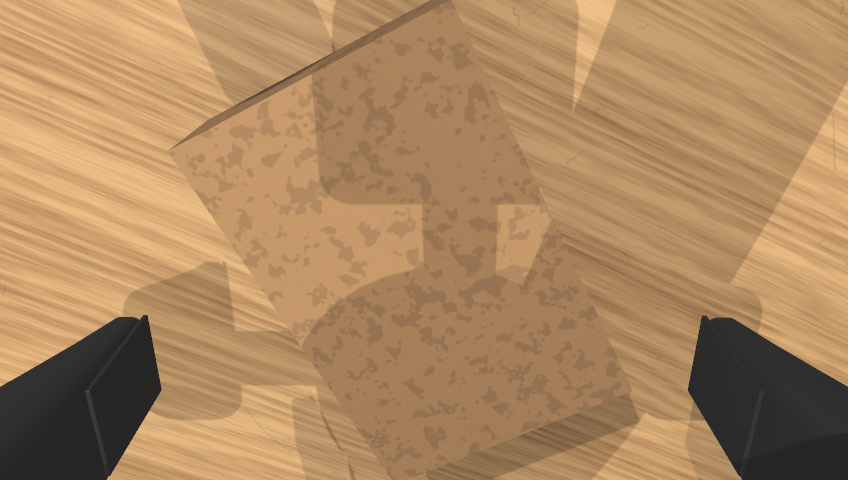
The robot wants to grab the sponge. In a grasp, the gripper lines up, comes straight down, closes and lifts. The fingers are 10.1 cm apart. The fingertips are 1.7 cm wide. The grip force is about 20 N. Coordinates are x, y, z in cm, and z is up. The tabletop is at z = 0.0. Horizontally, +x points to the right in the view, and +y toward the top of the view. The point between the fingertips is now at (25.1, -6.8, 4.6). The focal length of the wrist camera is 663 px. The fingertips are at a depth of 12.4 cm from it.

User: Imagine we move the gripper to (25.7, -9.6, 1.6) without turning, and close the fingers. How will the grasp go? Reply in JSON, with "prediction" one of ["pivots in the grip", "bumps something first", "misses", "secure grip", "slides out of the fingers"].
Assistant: {"prediction": "secure grip"}
